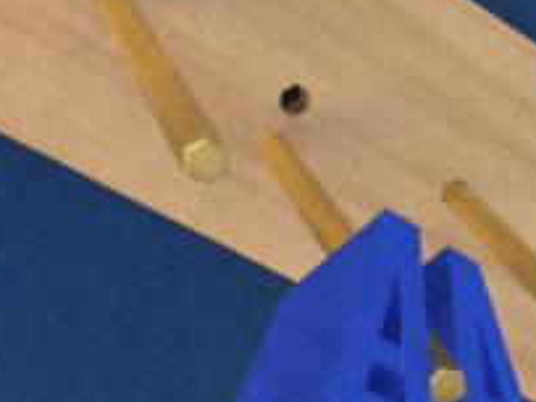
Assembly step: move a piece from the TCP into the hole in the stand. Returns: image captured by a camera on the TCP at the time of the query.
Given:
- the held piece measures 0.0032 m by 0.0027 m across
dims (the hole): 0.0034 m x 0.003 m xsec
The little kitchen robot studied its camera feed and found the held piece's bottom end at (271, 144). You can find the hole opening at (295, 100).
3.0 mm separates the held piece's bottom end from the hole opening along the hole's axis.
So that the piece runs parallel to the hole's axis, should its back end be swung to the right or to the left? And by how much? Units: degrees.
0°
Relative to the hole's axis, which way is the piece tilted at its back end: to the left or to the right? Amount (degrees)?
0°
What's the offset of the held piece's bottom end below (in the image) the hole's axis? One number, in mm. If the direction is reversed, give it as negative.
+3.2
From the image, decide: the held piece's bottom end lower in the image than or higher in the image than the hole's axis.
lower
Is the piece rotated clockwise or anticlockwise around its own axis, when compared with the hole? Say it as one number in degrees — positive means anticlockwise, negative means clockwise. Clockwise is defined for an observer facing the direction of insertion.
+15
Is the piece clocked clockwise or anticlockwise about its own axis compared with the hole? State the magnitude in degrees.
15° anticlockwise
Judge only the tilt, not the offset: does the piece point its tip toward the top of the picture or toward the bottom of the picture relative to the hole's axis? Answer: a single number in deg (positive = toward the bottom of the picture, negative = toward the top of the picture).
0
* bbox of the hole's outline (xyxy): [279, 84, 310, 116]
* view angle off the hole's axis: 22°
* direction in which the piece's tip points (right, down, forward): [-0.30, -0.42, 0.85]
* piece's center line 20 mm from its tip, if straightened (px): (326, 221)
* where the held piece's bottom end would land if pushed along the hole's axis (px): (264, 135)
